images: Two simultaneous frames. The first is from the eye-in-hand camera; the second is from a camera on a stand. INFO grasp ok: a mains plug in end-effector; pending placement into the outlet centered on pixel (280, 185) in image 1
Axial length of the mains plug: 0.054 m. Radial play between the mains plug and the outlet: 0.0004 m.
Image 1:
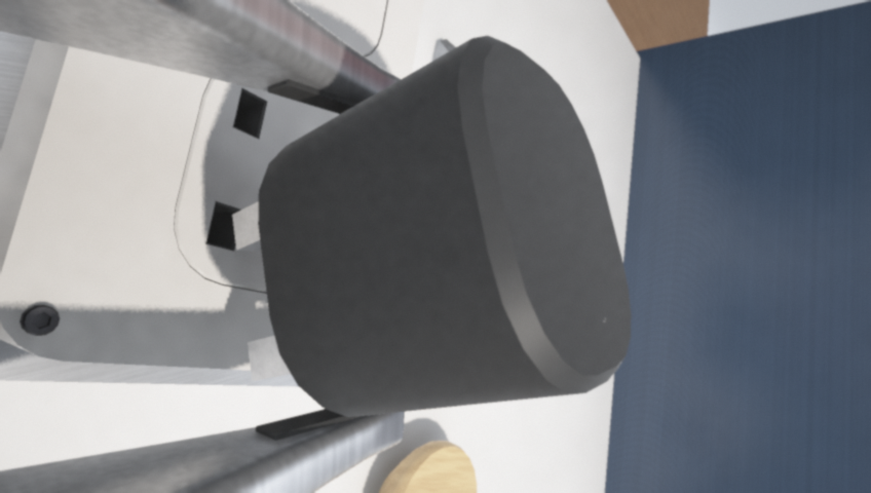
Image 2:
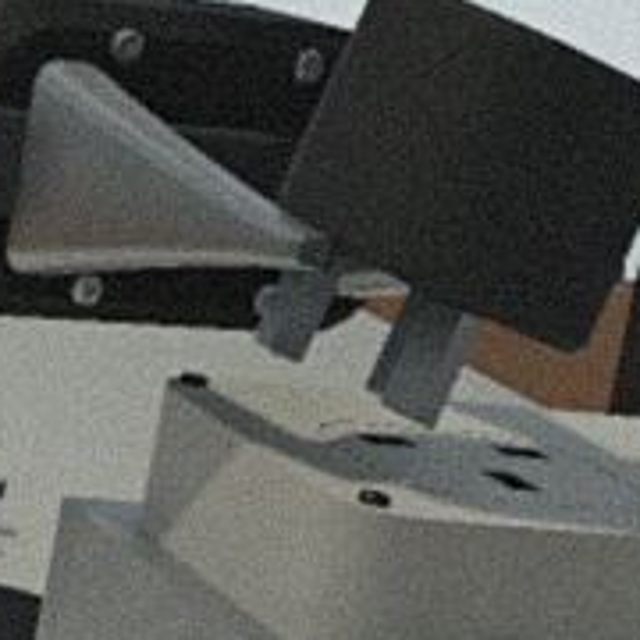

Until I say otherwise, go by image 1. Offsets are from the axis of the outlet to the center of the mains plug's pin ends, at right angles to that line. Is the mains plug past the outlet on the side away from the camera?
No
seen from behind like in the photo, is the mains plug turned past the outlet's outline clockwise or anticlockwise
anticlockwise
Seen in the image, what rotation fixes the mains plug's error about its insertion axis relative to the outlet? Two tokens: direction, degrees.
clockwise 11
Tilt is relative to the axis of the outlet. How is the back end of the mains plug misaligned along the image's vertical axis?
Tilted up
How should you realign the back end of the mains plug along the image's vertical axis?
Tilt it down
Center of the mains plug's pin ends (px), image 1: [295, 294]
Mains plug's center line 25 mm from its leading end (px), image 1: [396, 261]
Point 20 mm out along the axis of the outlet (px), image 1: [349, 178]
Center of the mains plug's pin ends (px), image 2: [372, 399]
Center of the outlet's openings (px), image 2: [485, 465]
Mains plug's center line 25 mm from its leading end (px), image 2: [448, 233]
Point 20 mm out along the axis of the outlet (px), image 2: [513, 327]
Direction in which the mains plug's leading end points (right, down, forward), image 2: [-0.41, 0.91, 0.04]
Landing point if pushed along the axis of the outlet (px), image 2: [360, 458]
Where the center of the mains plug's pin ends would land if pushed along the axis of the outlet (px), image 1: [268, 291]
